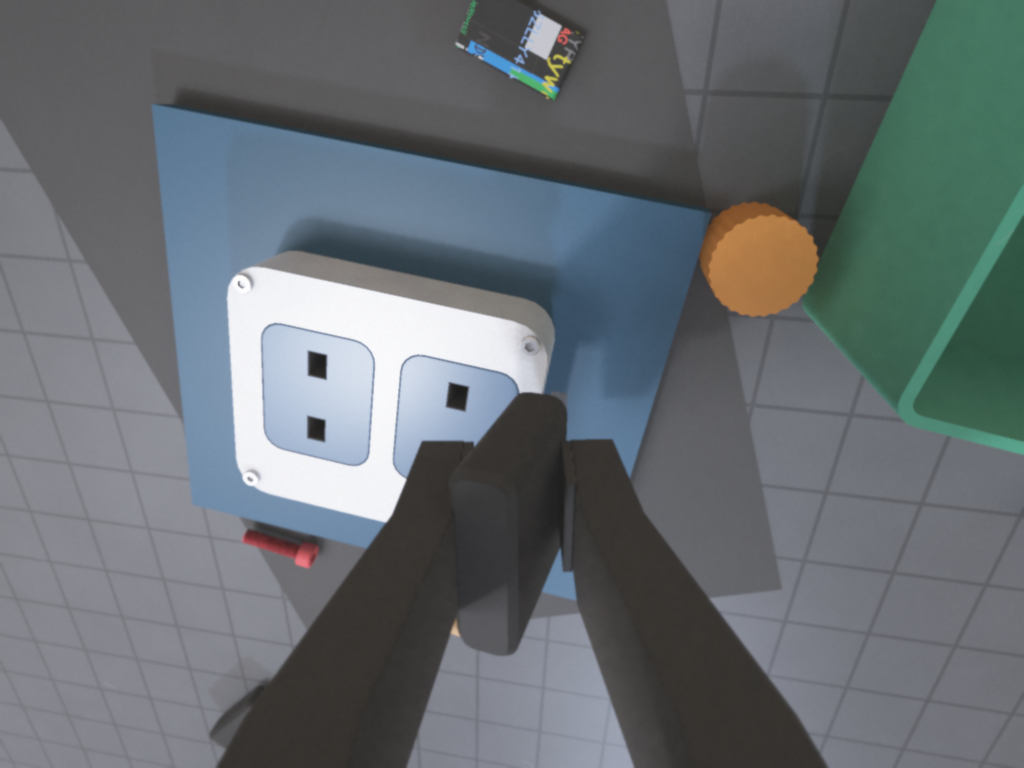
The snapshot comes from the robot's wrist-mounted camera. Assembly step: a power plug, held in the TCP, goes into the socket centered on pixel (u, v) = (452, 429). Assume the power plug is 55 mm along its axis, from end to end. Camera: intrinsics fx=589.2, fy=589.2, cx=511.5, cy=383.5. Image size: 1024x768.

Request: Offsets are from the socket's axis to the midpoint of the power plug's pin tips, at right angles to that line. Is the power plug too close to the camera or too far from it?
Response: Too close
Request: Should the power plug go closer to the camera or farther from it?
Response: Farther
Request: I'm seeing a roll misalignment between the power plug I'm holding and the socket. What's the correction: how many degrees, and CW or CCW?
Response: 10.0° CW
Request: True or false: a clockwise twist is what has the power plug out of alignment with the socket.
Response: False
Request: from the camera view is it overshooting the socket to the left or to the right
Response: to the right
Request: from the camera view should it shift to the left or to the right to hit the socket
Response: to the left
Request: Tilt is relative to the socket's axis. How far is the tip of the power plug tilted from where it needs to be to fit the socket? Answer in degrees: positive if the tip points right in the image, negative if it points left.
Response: +10.0°
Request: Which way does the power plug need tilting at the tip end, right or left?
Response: Left
